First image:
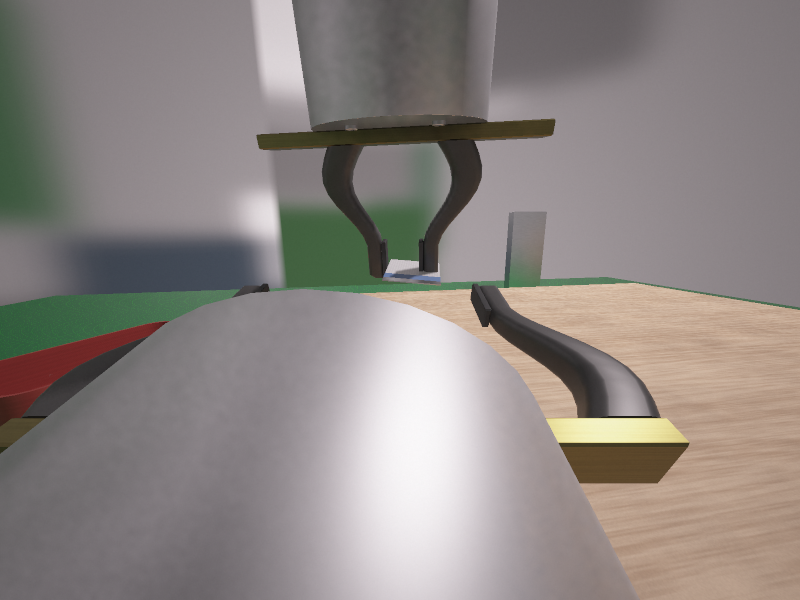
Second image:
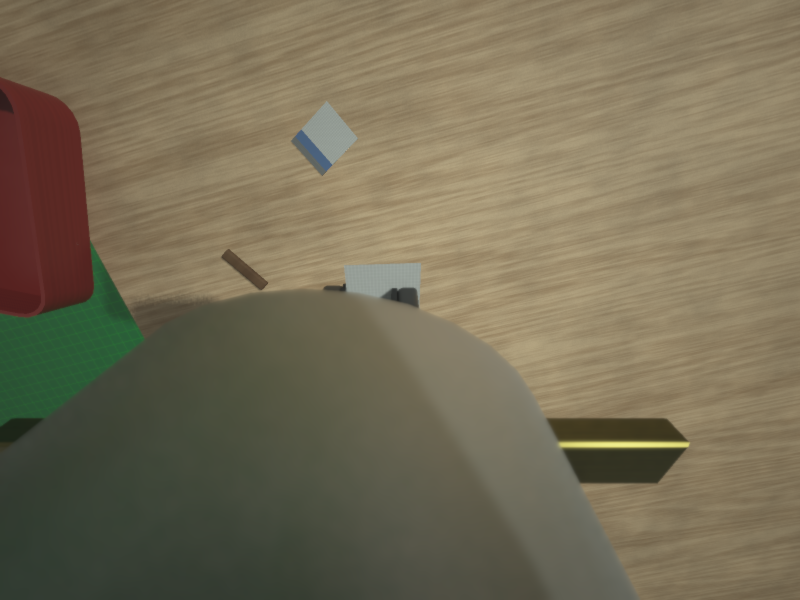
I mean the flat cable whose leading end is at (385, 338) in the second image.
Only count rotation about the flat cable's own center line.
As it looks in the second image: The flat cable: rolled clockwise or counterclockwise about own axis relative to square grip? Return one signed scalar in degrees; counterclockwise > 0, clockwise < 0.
5
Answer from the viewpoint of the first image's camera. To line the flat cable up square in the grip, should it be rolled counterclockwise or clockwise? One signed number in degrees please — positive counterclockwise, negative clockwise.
5
